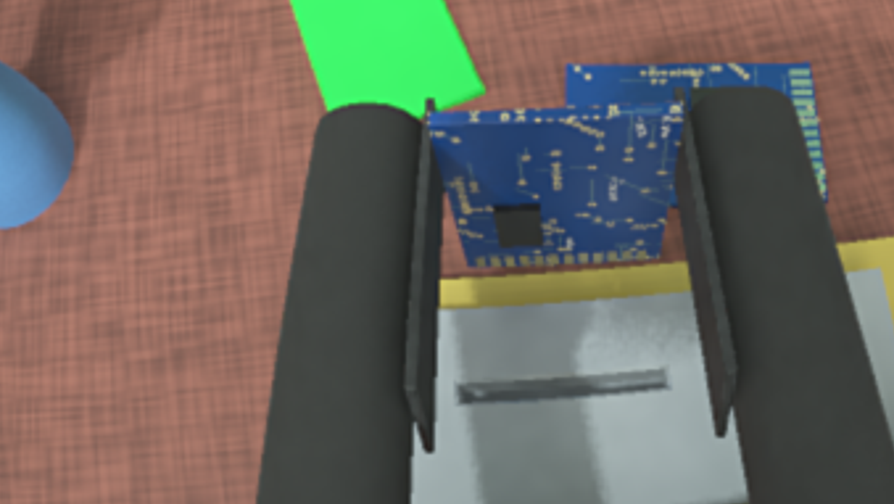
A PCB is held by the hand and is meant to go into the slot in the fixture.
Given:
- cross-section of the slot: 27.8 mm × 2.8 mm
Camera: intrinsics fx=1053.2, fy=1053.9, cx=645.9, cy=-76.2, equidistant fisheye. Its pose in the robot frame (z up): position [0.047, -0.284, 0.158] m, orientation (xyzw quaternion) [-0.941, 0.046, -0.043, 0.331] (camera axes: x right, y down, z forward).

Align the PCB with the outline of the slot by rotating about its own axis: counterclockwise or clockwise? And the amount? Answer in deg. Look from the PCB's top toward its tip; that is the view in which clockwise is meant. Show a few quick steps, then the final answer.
Across its tip, its midline runs from (467, 263) to (658, 253)
Matched to the slot, that would run from (468, 265) to (658, 251)
So it's rolled about 2° clockwise
=> counterclockwise, 2°
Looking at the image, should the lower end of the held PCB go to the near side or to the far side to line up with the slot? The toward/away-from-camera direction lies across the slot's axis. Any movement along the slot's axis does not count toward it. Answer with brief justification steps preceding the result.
Tip at (563, 259), slot at (562, 386)
Gap along the axis ≈ 0.2 mm
Pushed straight in, it lands at (563, 259)
Its miss has a component of 126.5 px to the far side
Scale that way ≈ 6.92 px/mm
Offset = 126.5 / 6.92 = 18.3 mm
=> near side
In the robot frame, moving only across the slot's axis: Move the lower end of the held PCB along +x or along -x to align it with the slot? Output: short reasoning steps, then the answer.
Move right ≈ -1.4 mm, along [1.00, -0.01, 0.00]
Move to the far side ≈ -18.3 mm, along [0.01, 1.00, 0.00]
x: -1.4 × 1.0 + -18.3 × 0.01 = -1.6 mm
=> -x
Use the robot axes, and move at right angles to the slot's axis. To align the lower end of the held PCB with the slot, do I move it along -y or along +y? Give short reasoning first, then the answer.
Move right ≈ -1.4 mm, along [1.00, -0.01, 0.00]
Move to the far side ≈ -18.3 mm, along [0.01, 1.00, 0.00]
y: -1.4 × -0.01 + -18.3 × 1.0 = -18.3 mm
=> -y
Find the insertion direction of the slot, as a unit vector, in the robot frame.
[0.00, 0.00, -1.00]
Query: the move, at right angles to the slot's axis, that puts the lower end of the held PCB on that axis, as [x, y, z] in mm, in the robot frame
[-1.7, -18.3, 0.0]
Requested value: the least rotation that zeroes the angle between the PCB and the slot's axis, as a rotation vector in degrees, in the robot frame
[0, 0, 0]
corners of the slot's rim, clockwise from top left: (457, 382), (665, 367), (668, 386), (458, 402)
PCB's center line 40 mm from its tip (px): (556, 125)
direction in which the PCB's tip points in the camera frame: [-0.05, 0.63, 0.78]
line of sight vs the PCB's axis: 21°
